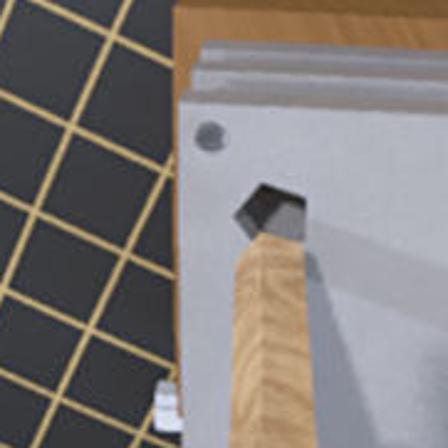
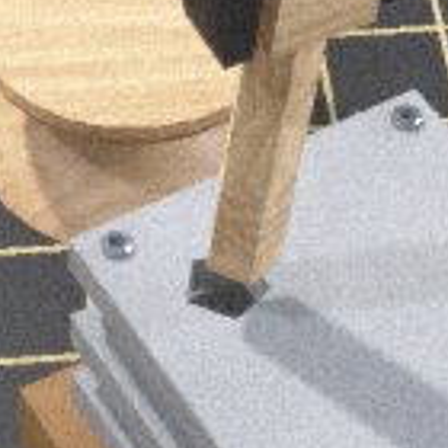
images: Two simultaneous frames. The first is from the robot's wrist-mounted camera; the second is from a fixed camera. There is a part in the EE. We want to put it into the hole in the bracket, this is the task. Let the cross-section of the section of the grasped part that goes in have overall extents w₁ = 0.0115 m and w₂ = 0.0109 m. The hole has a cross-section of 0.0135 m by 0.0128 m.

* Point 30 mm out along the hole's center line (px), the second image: (231, 151)
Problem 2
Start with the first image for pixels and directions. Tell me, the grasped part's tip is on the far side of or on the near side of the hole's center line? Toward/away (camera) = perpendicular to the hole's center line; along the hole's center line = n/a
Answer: Far side
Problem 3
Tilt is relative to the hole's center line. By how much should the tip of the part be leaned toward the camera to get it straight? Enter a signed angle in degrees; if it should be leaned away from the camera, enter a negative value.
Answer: -4°
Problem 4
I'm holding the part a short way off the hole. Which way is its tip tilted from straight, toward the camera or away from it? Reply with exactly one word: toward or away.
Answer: toward
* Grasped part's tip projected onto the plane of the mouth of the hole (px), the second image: (238, 297)
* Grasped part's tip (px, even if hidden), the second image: (240, 256)
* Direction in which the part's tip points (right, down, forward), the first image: [-0.03, -0.46, 0.89]
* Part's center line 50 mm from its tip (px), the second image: (283, 31)
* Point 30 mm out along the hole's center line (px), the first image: (264, 304)
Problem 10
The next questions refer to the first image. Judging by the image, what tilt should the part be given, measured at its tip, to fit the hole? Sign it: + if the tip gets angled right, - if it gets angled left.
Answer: 4°
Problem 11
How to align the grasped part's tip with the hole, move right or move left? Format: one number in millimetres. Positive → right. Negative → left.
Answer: -0.5
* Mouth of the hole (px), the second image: (226, 284)
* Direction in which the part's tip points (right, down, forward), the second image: [-0.11, 0.72, 0.68]
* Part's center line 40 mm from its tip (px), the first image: (275, 419)
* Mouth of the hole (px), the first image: (273, 218)
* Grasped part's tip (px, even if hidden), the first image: (271, 260)
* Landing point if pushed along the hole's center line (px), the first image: (274, 234)
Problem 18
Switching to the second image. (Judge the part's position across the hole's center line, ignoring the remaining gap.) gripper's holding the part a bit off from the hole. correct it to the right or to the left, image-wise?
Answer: to the left
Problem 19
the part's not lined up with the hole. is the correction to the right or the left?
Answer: to the left
